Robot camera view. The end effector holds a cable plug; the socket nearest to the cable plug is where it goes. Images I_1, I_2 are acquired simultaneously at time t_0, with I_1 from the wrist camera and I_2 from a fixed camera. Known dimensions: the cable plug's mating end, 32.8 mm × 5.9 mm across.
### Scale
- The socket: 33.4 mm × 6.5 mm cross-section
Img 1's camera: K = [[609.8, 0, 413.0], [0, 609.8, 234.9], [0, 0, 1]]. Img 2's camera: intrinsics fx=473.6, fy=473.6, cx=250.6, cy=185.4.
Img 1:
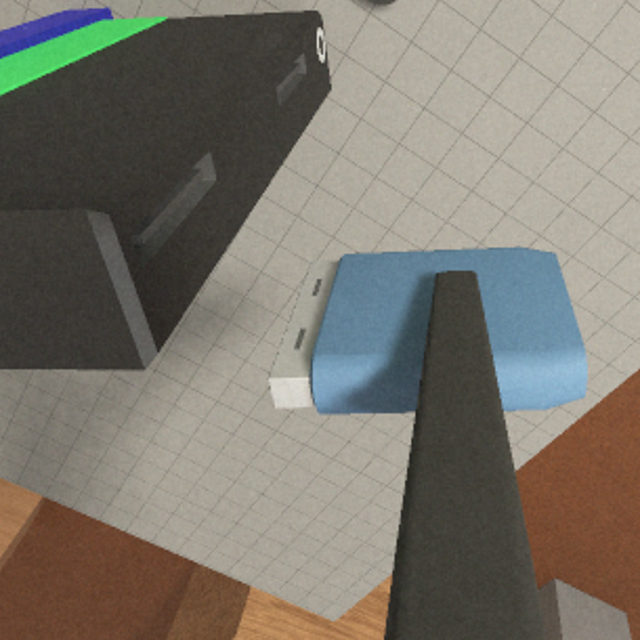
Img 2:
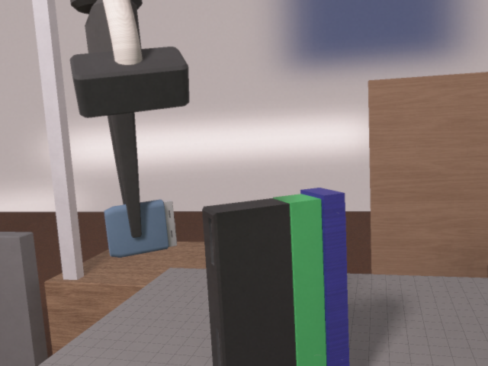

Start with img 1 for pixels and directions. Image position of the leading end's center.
(294, 325)

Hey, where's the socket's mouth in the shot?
(179, 202)

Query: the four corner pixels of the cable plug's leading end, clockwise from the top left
(310, 261), (315, 286), (274, 409), (266, 379)

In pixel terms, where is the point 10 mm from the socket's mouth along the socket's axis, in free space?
(233, 201)

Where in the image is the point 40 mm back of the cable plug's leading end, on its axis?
(530, 318)

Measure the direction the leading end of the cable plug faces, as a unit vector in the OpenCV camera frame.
[-1.00, 0.04, 0.08]

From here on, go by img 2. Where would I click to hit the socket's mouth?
(211, 241)

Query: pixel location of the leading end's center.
(173, 222)

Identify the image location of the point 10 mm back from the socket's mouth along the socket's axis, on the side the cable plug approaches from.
(197, 243)

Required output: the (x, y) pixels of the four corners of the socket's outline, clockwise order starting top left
(208, 217), (211, 219), (214, 265), (211, 263)

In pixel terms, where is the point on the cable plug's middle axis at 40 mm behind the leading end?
(116, 232)

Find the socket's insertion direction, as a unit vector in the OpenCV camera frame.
[0.92, -0.10, 0.37]

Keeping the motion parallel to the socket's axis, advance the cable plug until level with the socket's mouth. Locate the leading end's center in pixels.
(202, 218)

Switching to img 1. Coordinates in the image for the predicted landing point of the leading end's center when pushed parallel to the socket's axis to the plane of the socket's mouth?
(174, 326)

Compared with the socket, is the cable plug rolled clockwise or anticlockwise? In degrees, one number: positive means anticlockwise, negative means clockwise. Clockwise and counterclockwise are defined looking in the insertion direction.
-1

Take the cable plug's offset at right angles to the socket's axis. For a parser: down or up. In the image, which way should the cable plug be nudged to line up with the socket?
up

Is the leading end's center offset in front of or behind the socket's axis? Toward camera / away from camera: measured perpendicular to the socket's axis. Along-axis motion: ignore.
In front

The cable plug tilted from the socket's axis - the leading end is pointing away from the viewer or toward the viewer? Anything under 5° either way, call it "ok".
ok
